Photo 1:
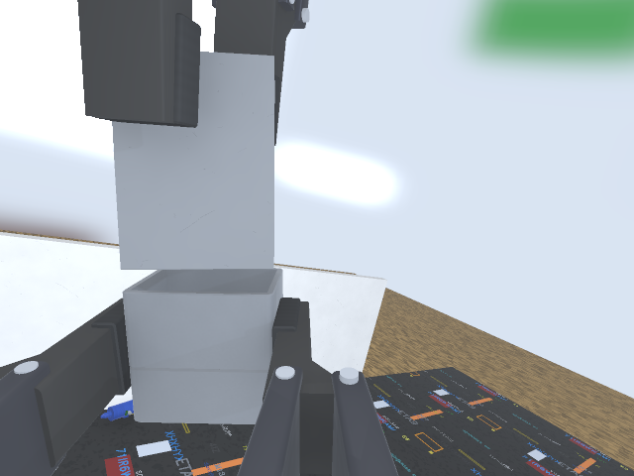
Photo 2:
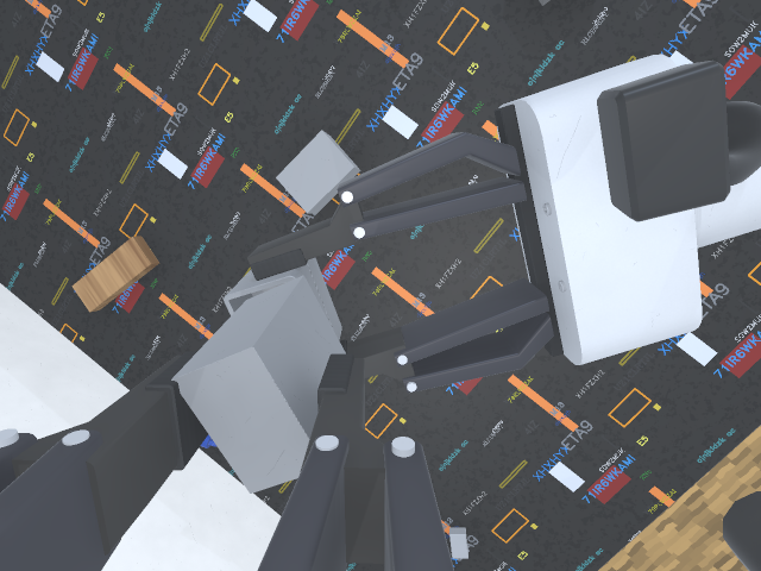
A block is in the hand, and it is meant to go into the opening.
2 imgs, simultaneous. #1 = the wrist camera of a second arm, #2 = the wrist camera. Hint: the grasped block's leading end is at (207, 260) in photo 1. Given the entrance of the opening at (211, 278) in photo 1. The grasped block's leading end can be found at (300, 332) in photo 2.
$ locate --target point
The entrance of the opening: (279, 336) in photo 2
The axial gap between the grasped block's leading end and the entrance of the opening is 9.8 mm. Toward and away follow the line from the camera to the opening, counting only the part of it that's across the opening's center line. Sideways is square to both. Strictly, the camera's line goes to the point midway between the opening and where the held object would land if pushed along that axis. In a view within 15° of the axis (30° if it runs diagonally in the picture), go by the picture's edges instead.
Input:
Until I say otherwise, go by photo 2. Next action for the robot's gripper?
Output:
Swing the block's back end 2 degrees right, pivoting on its leading end. Turn it 7 degrees clockwise, as seen from its back end. Shift the block 6.9 mm left and 10.7 mm to the far side. Then push it straight in.
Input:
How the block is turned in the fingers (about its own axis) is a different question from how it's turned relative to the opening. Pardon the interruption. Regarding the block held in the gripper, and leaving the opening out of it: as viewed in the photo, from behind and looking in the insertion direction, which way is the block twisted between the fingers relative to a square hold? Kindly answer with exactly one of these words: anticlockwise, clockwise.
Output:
anticlockwise
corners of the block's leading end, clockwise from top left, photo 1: (120, 269), (152, 253), (274, 253), (273, 269)
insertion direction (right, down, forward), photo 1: [-0.02, 0.98, 0.19]
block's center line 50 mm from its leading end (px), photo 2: (260, 408)
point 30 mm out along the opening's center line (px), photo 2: (260, 373)
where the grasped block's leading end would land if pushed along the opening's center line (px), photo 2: (304, 322)
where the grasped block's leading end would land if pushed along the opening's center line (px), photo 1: (208, 290)
